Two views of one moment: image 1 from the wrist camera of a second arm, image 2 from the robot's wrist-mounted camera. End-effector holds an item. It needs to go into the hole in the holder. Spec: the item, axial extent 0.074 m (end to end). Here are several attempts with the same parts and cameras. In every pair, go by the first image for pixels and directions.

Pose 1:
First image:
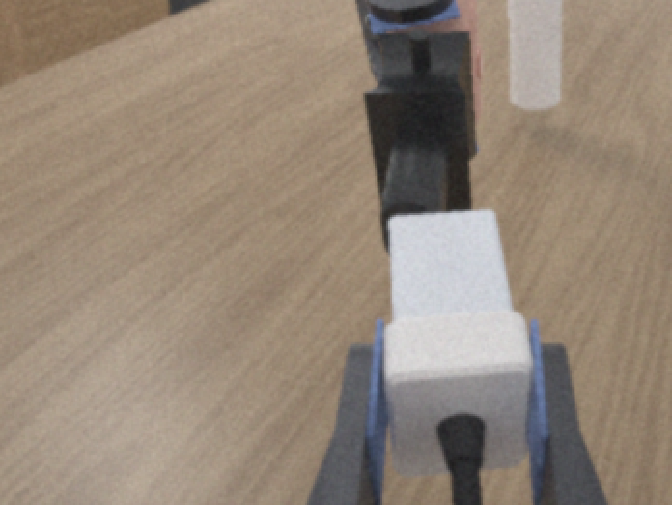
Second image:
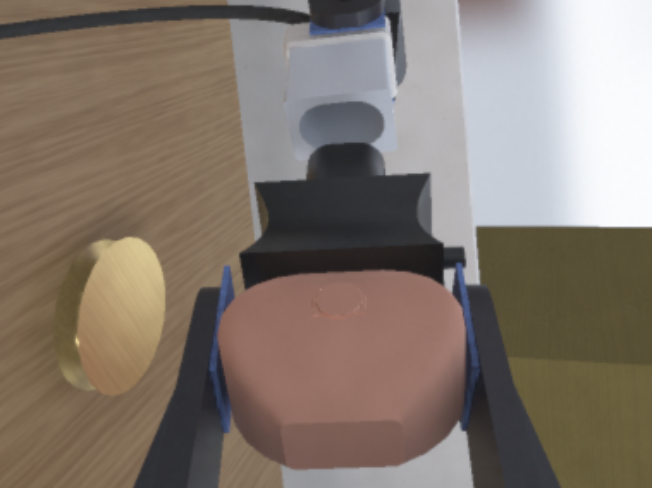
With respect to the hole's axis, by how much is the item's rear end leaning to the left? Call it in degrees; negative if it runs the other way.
-8.8
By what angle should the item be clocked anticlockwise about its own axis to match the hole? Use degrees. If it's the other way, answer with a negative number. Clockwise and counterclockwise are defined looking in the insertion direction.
3.2
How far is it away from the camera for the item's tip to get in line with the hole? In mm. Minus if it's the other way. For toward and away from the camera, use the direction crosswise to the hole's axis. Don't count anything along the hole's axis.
0.4
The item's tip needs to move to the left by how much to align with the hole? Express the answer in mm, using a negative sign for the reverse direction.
-5.6
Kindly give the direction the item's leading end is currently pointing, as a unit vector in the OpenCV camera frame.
[-0.06, 0.61, -0.79]

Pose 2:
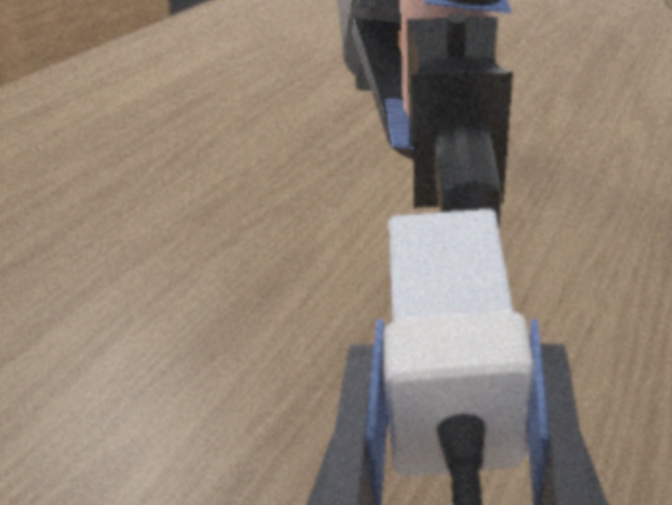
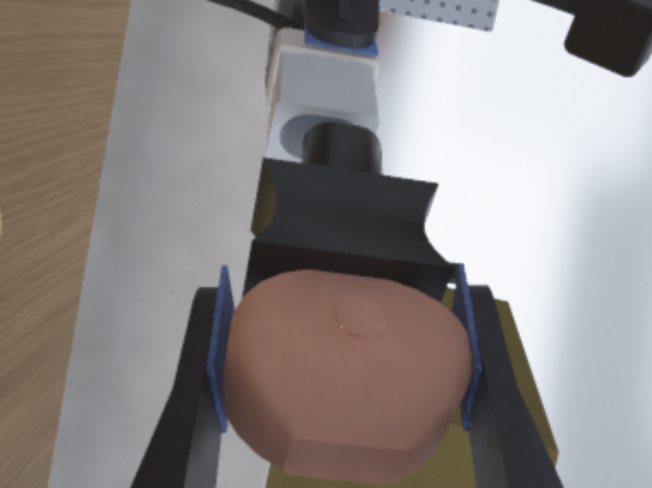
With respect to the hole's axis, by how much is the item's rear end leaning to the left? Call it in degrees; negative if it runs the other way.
0.1
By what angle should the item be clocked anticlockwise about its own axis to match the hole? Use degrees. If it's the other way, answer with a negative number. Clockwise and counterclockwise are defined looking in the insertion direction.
-1.3
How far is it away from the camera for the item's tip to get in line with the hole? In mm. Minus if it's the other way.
3.0
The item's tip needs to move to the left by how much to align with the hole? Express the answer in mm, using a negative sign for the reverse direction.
6.4
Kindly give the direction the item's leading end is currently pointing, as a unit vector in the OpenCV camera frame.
[0.09, 0.59, -0.80]

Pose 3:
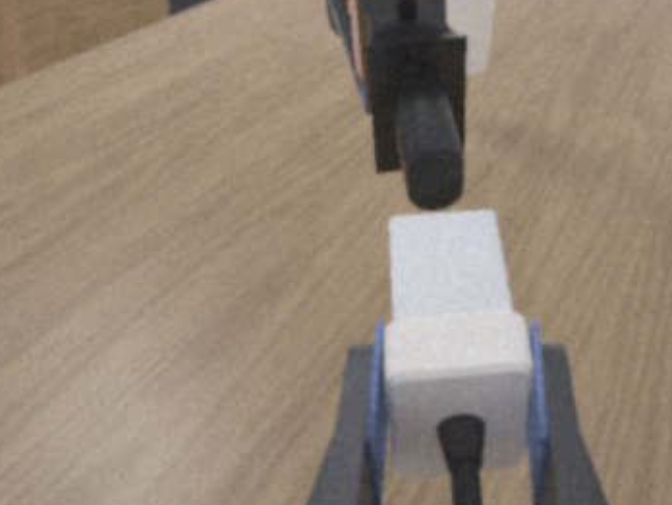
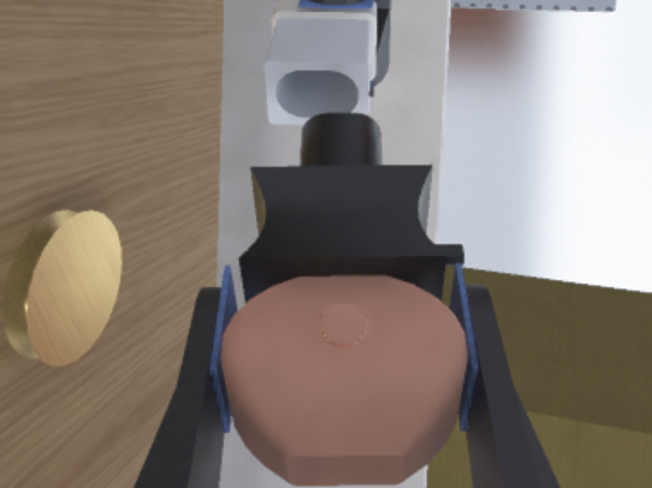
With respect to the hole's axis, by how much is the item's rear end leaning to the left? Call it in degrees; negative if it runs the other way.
5.4
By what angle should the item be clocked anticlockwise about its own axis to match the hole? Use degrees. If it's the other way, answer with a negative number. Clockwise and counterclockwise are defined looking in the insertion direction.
0.0
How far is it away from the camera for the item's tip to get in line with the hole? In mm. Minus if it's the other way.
6.6
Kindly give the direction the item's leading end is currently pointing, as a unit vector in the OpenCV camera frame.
[0.19, 0.64, -0.74]

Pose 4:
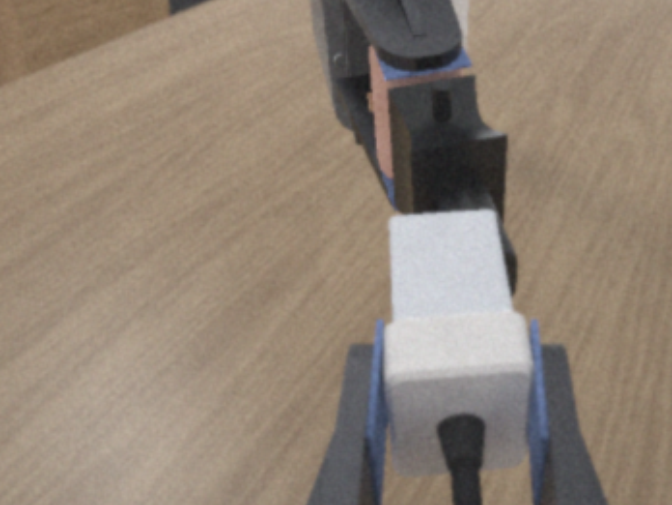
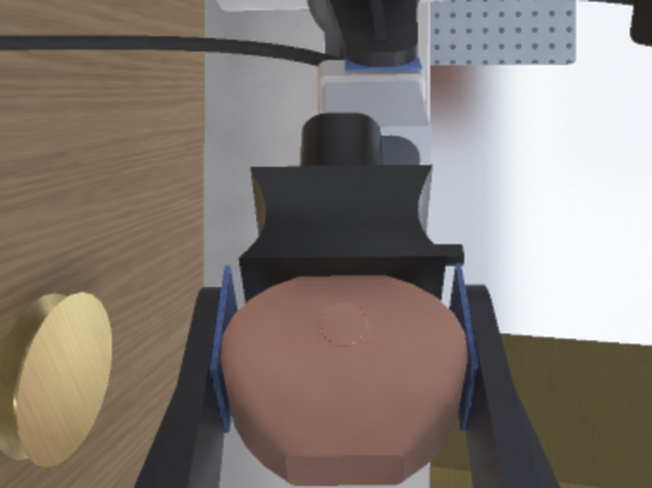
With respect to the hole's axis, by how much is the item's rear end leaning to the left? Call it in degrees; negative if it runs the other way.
10.5
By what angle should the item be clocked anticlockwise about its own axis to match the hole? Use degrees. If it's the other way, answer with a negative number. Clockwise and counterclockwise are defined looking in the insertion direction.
0.0
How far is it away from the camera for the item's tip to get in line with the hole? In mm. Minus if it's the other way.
-9.1
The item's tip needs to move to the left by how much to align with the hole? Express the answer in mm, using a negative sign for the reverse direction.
8.2
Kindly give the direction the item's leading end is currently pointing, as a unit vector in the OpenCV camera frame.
[0.27, 0.57, -0.77]

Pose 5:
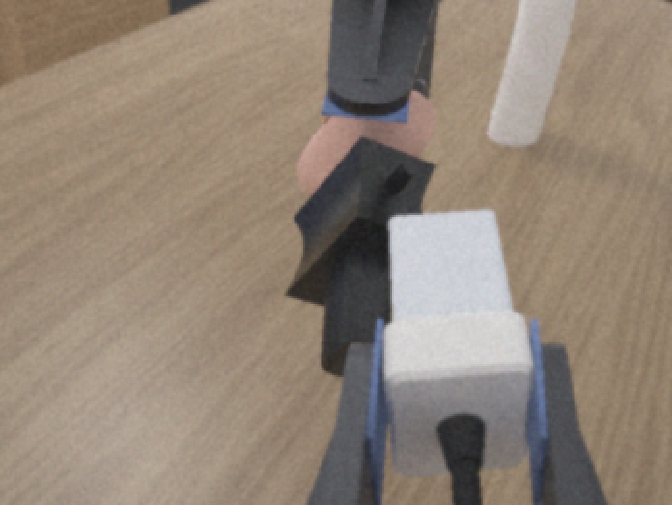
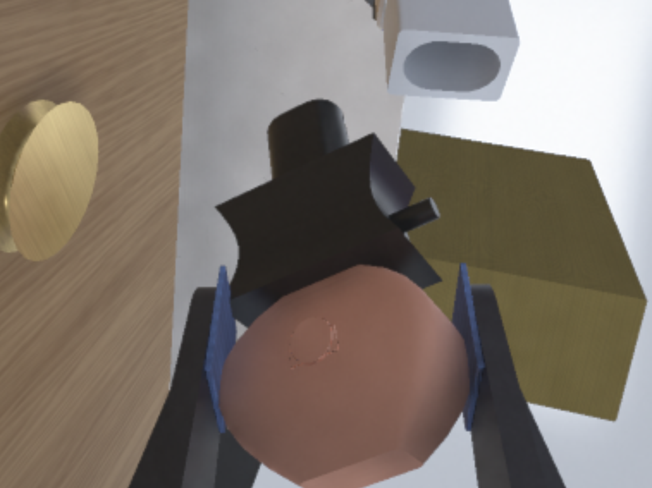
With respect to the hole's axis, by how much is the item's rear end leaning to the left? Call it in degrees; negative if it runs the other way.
-2.6
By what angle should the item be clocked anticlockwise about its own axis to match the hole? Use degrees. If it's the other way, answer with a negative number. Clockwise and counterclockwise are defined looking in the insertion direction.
-32.9
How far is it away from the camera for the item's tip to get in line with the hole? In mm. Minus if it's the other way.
-30.0
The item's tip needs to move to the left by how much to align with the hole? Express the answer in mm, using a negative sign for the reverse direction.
-17.7
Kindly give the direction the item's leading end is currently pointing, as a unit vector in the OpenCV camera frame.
[0.05, 0.72, -0.70]

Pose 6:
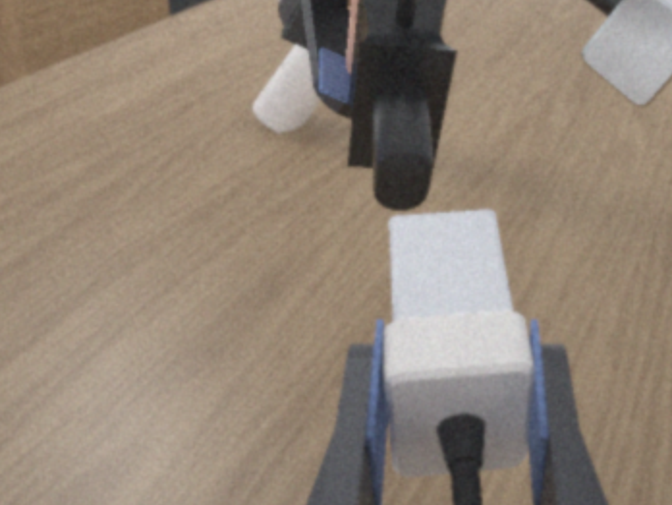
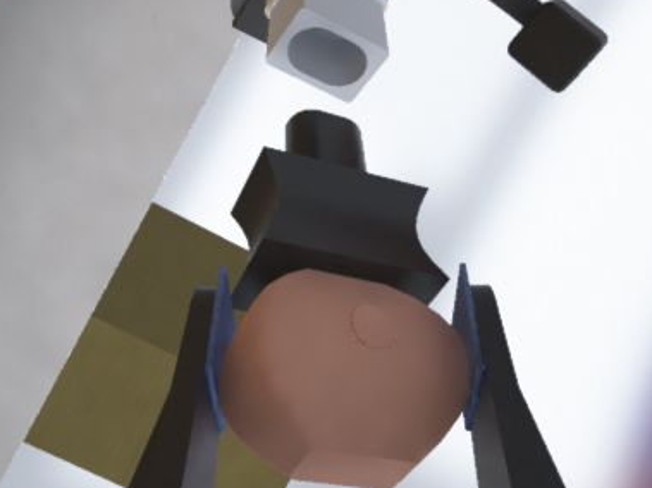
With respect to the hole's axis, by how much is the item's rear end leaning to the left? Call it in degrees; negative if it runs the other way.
-0.3
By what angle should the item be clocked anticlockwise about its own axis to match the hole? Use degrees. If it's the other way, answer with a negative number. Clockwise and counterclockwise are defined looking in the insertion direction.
-8.9
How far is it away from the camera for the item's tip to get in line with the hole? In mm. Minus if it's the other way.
2.8
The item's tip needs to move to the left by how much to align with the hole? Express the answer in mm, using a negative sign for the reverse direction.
-6.3
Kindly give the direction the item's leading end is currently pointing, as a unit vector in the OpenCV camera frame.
[0.09, 0.65, -0.75]
